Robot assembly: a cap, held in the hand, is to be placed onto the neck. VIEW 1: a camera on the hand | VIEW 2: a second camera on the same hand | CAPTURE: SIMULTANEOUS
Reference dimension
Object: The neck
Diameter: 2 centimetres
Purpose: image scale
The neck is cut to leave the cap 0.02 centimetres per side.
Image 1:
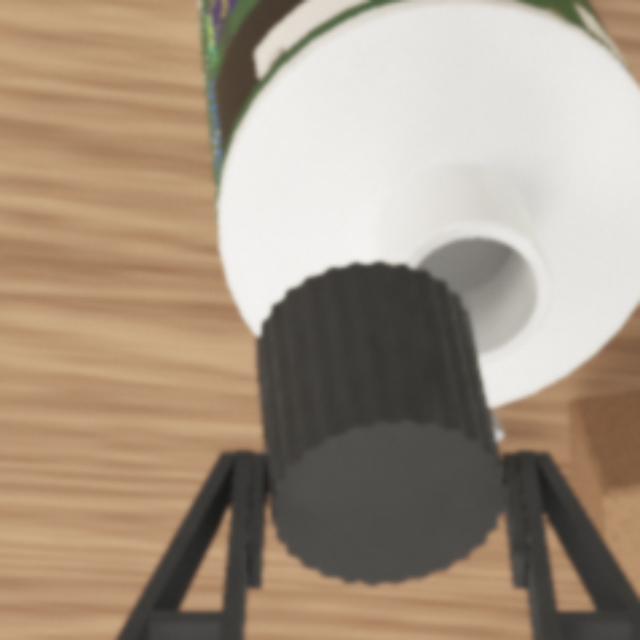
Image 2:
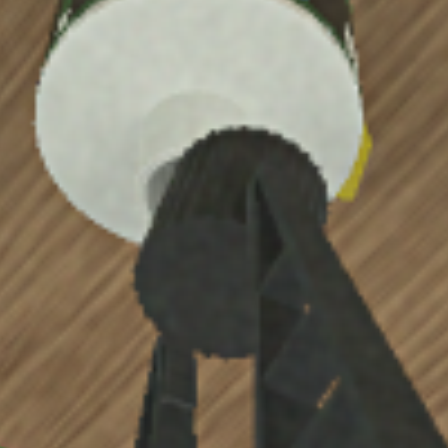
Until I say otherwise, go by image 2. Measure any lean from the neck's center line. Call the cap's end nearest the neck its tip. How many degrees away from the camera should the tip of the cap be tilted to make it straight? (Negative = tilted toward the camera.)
-5°
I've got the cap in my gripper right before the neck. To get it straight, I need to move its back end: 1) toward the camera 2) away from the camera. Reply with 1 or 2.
2
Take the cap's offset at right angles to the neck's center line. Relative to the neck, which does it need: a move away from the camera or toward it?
away
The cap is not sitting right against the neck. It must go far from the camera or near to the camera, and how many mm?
Far from the camera, by 11.8 mm.
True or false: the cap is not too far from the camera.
True
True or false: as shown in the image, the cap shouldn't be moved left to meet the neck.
False
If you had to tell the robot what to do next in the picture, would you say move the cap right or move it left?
I'd say move it left.
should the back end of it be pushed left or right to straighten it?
right
